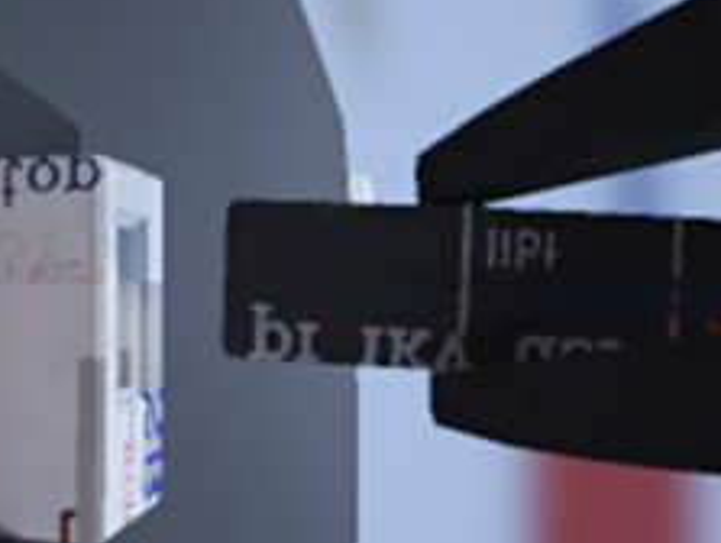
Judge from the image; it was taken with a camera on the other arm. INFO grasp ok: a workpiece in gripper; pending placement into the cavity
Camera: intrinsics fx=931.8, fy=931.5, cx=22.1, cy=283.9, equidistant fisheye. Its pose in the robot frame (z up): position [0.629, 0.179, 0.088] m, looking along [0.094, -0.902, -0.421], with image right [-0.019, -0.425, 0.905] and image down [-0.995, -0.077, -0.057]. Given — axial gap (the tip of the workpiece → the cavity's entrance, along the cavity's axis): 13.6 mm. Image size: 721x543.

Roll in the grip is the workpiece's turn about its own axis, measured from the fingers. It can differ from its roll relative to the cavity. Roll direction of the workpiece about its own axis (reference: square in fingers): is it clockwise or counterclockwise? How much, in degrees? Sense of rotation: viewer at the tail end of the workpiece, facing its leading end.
14° counterclockwise
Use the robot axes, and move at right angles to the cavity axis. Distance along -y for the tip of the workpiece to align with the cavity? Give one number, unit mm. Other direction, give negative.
11
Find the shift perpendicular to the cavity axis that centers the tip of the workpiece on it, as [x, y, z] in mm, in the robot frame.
[-2.8, -10.6, -0.1]
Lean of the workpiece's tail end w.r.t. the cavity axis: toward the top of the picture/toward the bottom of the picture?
Down
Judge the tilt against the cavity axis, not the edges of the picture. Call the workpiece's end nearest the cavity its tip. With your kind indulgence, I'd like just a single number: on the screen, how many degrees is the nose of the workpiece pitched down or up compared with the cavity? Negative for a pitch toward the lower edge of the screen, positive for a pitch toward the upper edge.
+3°
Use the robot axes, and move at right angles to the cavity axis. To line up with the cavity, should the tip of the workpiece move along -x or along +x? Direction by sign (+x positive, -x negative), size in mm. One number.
-3
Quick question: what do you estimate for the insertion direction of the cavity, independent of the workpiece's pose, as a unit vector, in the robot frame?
[0.06, 0.00, -1.00]
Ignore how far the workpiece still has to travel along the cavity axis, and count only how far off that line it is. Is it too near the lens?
Yes
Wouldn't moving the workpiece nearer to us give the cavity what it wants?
No
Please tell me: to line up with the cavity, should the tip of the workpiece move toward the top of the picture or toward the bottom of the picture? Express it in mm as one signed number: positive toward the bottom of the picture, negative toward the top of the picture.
3
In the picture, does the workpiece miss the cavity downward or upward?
It misses upward in the picture.
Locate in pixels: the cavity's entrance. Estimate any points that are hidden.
x=133, y=308
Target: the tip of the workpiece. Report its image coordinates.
x=227, y=277
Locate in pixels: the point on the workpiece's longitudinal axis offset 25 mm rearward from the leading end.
x=473, y=288
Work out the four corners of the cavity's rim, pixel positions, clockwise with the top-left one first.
x=121, y=223, x=144, y=228, x=143, y=387, x=120, y=395
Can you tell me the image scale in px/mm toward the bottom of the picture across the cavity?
8.6
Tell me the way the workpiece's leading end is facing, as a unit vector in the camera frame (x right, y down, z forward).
[-0.90, -0.05, 0.43]
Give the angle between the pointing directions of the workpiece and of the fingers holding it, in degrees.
30
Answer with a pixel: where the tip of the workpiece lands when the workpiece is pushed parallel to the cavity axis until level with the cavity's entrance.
x=102, y=277
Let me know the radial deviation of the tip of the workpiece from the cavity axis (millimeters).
11
